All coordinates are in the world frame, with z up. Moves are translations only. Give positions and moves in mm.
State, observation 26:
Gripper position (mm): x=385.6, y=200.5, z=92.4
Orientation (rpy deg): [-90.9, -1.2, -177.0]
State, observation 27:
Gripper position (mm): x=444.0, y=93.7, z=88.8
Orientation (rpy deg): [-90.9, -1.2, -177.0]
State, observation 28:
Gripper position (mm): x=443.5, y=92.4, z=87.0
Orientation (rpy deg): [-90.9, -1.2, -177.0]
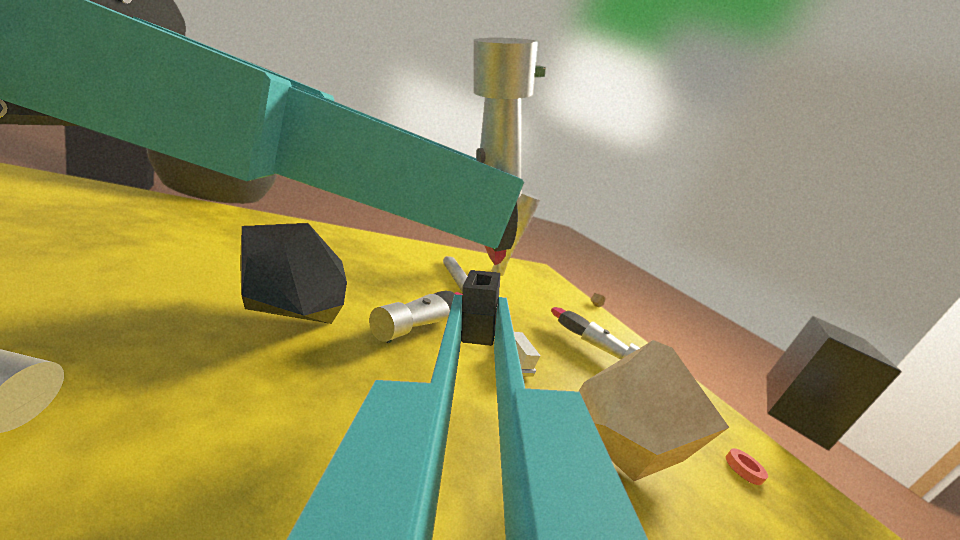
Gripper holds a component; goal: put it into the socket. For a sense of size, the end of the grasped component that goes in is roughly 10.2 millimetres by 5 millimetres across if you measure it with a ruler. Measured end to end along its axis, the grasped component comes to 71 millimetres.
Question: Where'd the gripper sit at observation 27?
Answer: x=444.0, y=93.7, z=88.8
